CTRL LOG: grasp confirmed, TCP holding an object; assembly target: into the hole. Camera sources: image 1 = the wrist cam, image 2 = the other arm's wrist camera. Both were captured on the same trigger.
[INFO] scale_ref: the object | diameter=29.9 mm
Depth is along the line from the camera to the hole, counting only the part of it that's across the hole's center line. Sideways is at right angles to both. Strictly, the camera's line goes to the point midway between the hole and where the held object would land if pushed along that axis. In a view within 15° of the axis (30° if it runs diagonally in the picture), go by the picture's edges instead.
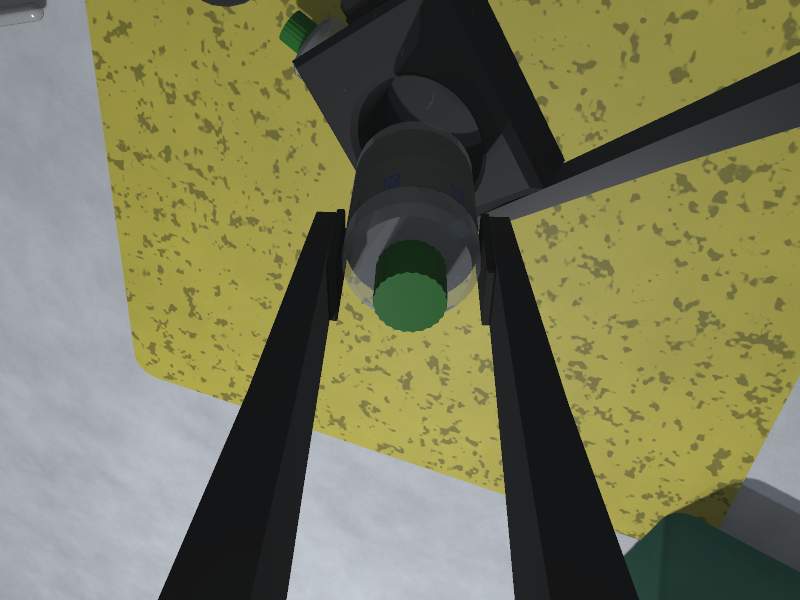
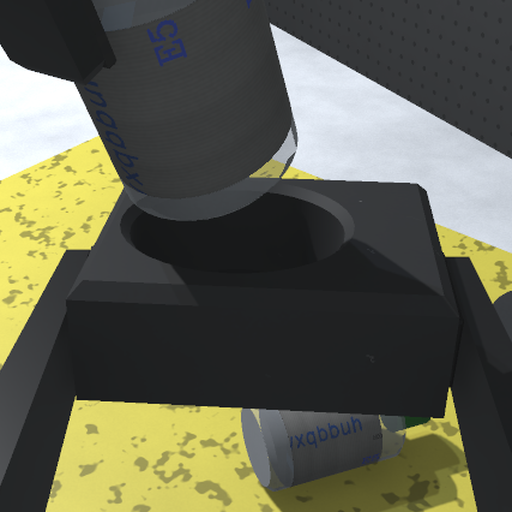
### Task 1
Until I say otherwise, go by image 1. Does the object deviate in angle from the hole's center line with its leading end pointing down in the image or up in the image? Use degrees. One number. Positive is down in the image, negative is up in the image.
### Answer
-18

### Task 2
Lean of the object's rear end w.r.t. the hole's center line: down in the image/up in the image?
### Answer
Down

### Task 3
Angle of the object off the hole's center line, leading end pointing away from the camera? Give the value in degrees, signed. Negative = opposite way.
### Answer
18

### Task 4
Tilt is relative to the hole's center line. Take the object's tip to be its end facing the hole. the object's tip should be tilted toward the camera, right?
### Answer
yes

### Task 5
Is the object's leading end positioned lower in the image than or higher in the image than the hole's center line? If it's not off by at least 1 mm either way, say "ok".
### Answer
Lower

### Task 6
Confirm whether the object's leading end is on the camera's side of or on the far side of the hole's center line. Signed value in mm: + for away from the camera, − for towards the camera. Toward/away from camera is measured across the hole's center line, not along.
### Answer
-2.5

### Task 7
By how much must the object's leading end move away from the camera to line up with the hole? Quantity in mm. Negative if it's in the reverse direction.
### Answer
2.5
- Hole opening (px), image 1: [415, 146]
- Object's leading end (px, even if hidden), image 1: [414, 172]
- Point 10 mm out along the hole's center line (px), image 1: [398, 161]
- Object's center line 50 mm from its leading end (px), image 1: [410, 283]
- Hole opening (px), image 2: [237, 221]
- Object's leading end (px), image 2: [212, 164]
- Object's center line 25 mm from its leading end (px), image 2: [165, 33]
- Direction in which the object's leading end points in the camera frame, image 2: [0.24, 0.59, 0.77]
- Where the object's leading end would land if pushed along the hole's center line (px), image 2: [213, 228]
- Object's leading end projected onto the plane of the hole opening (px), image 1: [432, 154]

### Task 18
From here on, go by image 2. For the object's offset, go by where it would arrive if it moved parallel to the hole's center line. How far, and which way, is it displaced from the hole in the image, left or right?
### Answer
4.3 mm left

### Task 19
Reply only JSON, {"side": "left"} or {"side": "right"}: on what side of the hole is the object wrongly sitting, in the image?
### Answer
{"side": "left"}
